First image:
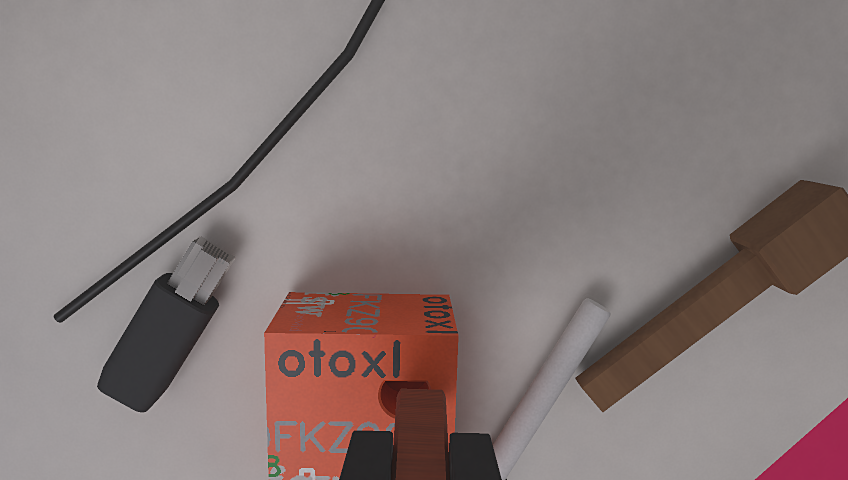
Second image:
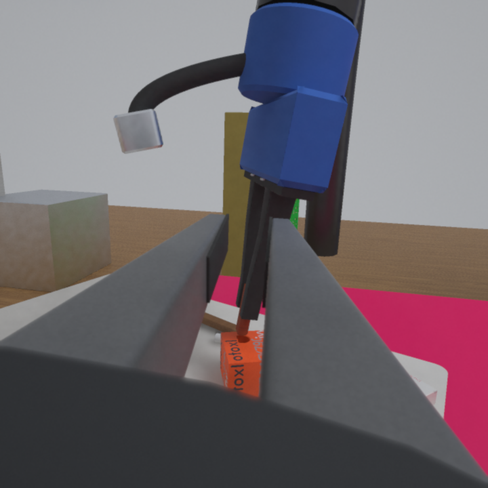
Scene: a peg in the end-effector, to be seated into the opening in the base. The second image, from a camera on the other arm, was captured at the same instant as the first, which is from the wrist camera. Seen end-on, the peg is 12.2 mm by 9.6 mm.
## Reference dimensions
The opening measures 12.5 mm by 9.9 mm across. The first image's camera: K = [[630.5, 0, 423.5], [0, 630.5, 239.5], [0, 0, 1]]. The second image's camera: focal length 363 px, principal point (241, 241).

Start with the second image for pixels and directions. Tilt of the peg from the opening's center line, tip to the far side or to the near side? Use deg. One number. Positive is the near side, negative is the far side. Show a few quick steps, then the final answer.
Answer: If it were straight, the peg would be seen about 62° from end-on
It's seen about 63° from end-on
Its back end leans 63 - 62 = 1° to the far side, so its tip points to the near side
=> 1

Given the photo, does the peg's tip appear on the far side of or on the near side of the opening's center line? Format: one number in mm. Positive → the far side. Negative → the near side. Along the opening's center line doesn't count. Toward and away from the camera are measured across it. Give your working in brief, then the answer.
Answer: The second image: tip at (240, 331), opening at (242, 338)
The first image: tip at (421, 401), opening at (405, 395)
Let g be the gap along the axis, d the offset away from the second image's camera, and s the offset to the right in the second image
s ≈ -1.5 mm
In the second image it looks 5.6 mm out along the axis: 0.88 g + 0.48 d = 5.6
In the first image it looks 3.9 mm across the axis (right is positive): 0.98 d - 0.21 s = 3.9
Solving: g = 4.4 mm, d = 3.7 mm
=> 3.7

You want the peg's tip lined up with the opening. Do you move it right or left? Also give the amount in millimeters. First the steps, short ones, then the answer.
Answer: Tip at (240, 331), opening at (242, 338)
Gap along the axis ≈ 4.4 mm
Pushed straight in, it lands at (240, 336)
Its miss has a component of 1.8 px left
Scale that way ≈ 1.2 px/mm
Offset = 1.8 / 1.2 = 1.5 mm
=> Right, 1.5 mm

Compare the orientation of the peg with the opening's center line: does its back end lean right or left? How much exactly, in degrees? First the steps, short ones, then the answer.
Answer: Tip at (240, 331)
10 mm back along its center line: (242, 320)
If it were straight, that would be at (240, 320)
The difference has a component of 1.8 px right
At about 1.21 px/mm, that's 1.8 / 1.21 = 1.5 mm
Its back end leans asin(1.5 / 10) = 9° that way, so its tip points left
=> Right, 9 degrees
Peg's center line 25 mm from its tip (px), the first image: (420, 472)
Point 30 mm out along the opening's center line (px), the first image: (405, 462)
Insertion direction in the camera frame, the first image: [-0.03, -0.21, 0.98]
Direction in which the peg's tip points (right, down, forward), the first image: [0.00, -0.36, 0.93]
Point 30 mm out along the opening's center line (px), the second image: (243, 305)
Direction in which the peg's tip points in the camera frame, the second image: [-0.18, 0.96, 0.23]
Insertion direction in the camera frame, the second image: [-0.03, 0.97, 0.24]
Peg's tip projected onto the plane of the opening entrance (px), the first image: (420, 393)

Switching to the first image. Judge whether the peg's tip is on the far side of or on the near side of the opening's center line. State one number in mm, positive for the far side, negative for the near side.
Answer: -0.6

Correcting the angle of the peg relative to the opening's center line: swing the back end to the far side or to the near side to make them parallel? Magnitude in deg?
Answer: Near side, 8 degrees

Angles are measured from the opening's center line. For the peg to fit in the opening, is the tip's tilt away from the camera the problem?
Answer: No

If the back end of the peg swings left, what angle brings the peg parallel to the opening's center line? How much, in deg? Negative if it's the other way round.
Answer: -2

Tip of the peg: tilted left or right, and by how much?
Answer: Right by 2°
